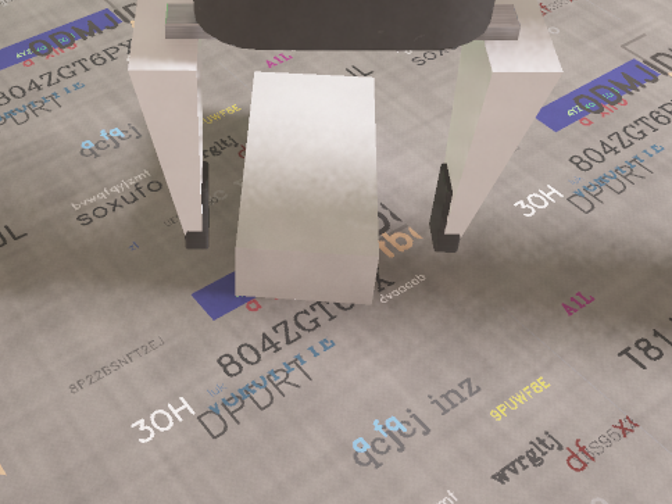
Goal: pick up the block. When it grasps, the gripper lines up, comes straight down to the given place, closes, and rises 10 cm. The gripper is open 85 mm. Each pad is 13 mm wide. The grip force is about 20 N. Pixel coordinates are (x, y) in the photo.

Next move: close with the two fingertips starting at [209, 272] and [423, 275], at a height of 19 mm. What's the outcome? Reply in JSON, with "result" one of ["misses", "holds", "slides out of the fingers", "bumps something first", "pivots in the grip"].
{"result": "holds"}
